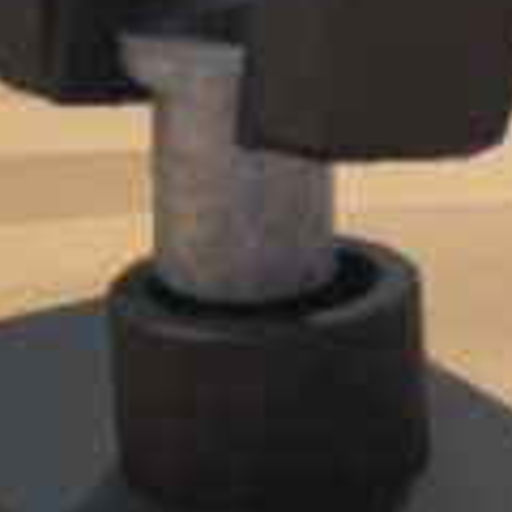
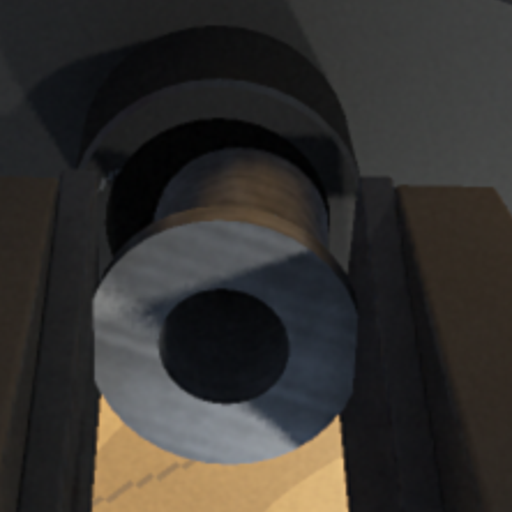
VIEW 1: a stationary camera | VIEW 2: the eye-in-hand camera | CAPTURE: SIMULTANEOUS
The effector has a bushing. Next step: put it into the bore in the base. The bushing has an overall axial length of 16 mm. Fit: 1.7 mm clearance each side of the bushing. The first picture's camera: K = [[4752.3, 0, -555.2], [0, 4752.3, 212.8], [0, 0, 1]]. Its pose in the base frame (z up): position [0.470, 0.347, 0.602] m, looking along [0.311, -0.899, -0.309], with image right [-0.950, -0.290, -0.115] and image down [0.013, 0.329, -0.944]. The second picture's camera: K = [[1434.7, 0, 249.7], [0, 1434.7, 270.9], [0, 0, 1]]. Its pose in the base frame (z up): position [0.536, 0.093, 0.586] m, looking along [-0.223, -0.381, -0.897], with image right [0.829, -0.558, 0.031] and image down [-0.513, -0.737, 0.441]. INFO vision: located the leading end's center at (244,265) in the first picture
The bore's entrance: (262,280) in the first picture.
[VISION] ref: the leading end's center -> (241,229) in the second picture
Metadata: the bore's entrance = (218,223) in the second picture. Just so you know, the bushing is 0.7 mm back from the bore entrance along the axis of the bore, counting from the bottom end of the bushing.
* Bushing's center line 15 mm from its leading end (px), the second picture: (225,335)
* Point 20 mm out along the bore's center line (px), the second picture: (222,375)
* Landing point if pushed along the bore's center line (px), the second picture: (241,225)
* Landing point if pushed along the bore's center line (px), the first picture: (245,275)
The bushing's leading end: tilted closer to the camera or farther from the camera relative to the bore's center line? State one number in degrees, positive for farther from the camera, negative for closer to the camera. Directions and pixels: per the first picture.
+4
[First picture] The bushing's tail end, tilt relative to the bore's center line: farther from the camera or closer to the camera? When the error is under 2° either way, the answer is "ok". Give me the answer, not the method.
Closer
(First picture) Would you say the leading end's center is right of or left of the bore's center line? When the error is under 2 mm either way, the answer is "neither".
neither
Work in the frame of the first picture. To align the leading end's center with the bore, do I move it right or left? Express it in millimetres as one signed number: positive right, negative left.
+1.1
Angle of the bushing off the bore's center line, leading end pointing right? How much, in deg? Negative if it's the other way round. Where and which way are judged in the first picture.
-3
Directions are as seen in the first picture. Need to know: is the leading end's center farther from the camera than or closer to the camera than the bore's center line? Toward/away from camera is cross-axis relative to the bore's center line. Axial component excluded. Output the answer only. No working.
Farther
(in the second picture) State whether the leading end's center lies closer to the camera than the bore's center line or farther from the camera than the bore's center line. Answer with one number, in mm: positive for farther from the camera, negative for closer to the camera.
+0.2
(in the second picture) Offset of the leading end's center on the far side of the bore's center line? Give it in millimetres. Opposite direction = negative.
+0.2
